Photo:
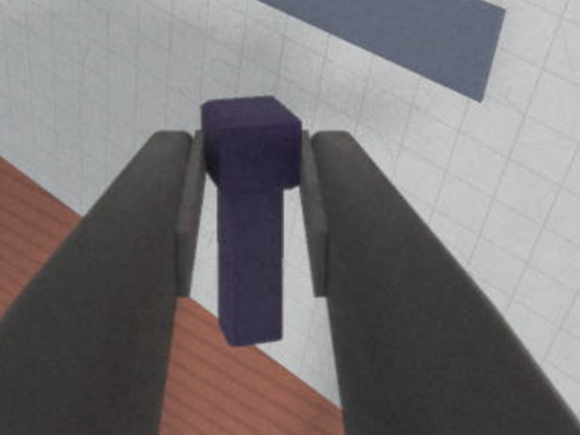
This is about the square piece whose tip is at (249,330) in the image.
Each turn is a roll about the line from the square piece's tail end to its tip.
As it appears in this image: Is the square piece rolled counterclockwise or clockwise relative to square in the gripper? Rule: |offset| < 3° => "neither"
Counterclockwise
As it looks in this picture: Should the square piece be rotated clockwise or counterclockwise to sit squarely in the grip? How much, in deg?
Clockwise, 16°
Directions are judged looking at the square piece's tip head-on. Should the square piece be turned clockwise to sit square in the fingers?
No
